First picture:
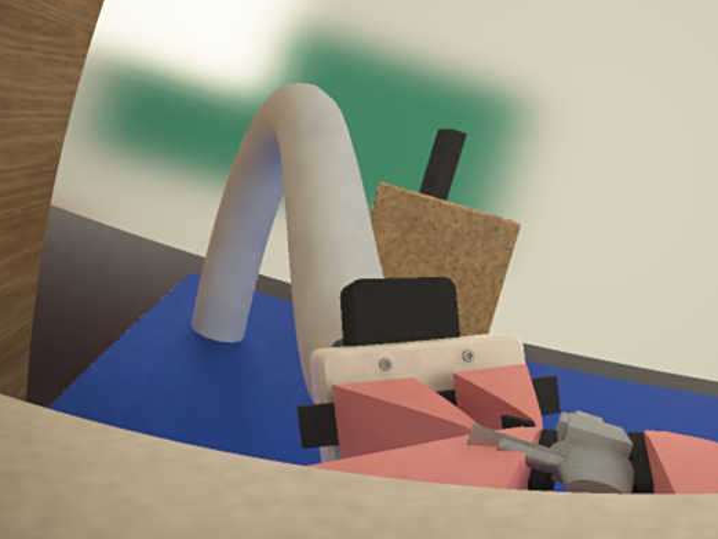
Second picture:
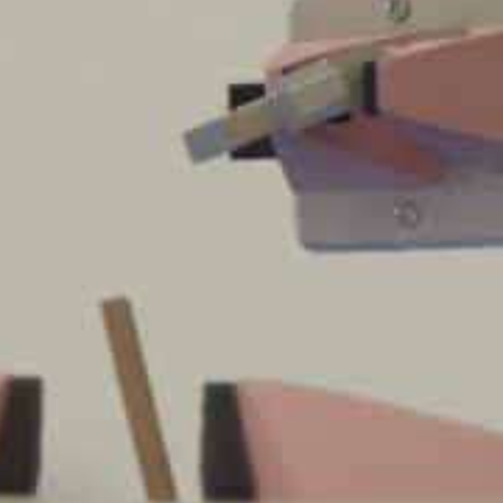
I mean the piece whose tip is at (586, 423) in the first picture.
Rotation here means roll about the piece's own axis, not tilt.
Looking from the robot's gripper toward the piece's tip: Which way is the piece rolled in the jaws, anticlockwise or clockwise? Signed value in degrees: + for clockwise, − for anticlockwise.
15.4

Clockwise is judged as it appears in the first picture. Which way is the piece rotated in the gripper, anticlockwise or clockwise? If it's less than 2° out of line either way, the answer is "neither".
Clockwise

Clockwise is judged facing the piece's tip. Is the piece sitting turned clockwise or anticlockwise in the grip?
Anticlockwise

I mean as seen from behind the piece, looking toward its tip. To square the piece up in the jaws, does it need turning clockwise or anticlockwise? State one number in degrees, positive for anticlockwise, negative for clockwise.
15.4
